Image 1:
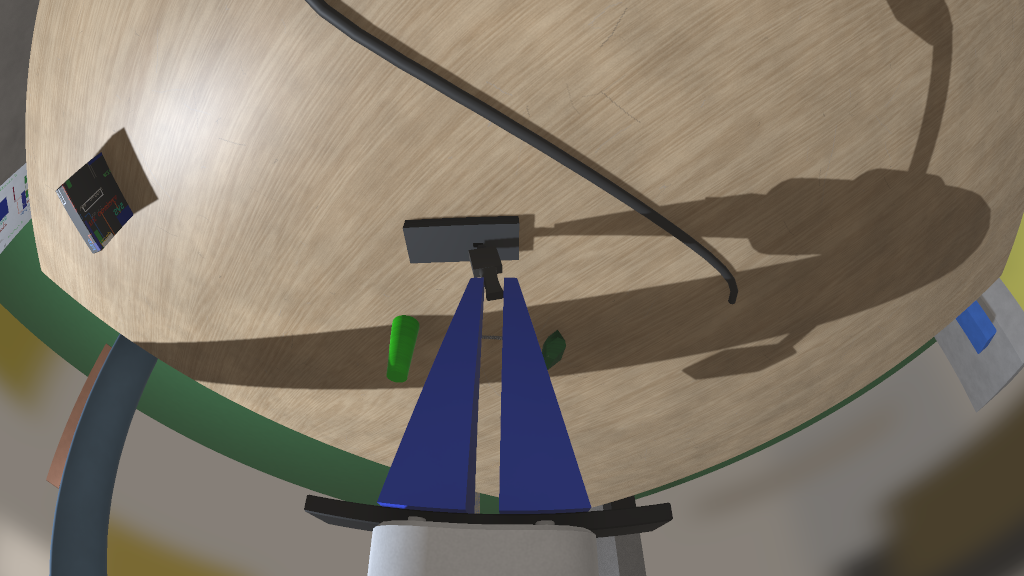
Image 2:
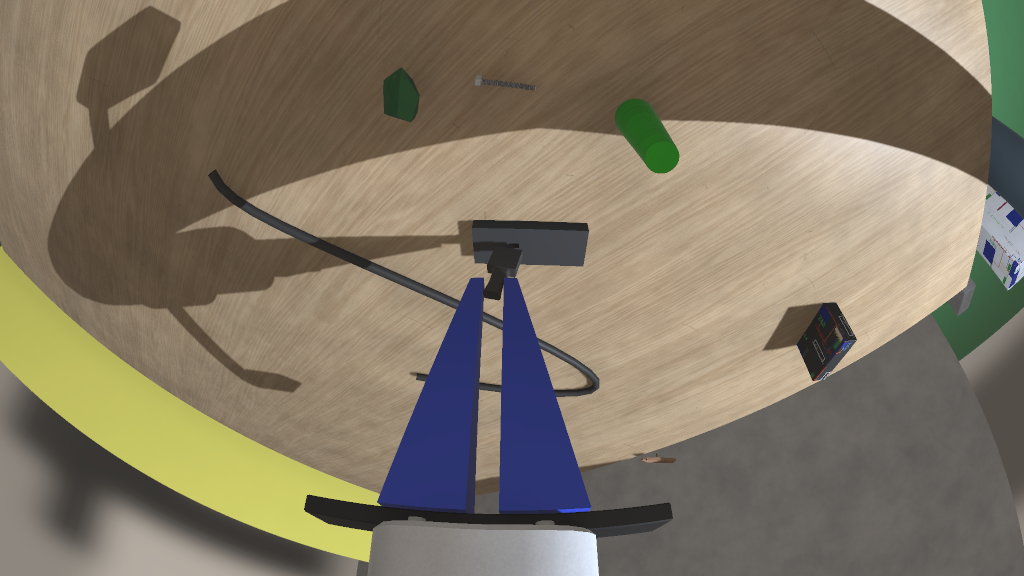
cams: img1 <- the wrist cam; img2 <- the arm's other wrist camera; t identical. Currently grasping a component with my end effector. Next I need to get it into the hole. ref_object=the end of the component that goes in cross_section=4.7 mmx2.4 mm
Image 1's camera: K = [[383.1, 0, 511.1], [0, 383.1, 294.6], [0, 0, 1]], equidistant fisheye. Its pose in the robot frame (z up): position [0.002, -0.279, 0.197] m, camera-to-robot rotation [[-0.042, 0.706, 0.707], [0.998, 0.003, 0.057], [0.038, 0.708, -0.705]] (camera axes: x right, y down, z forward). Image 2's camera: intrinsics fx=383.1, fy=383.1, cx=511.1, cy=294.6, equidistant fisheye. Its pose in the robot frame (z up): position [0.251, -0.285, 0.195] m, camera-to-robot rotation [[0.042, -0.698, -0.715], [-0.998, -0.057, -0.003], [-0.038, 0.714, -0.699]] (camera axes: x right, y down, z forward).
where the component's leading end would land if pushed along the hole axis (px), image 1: (480, 245)
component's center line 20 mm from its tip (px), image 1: (487, 270)
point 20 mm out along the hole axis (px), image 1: (477, 270)
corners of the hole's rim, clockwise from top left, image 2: (508, 243), (518, 243), (518, 248), (508, 247)
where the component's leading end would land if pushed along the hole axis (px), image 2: (511, 245)

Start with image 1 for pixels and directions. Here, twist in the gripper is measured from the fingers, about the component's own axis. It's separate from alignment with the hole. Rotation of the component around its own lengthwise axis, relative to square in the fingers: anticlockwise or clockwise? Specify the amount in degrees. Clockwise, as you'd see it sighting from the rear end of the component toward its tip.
Can't tell exactly from this view: probably between 4 degrees clockwise and 30 degrees anticlockwise. I'd look again from closer, or from another side.
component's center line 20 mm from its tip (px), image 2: (501, 270)

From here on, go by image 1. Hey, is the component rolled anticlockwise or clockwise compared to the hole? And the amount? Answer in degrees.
Can't tell exactly from this view: somewhere between 29 degrees clockwise and 5 degrees anticlockwise. A closer look or another angle would help.
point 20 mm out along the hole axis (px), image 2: (512, 271)
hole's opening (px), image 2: (513, 245)
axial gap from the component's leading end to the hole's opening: 0 mm
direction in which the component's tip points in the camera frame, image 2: [0.24, -0.69, 0.69]

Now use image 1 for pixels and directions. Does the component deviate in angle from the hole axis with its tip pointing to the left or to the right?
left

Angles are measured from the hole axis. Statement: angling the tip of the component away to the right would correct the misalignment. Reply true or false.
true

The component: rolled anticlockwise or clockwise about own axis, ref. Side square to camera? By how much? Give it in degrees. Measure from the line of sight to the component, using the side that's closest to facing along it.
Hard to tell from this view: probably between 14 degrees clockwise and 19 degrees anticlockwise. I'd look again from closer, or from another side.
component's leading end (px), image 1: (480, 245)
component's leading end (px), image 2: (511, 245)
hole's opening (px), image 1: (478, 245)

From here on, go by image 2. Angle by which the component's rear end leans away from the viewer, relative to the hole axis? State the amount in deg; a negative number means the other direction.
0

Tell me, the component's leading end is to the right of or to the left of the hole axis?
left
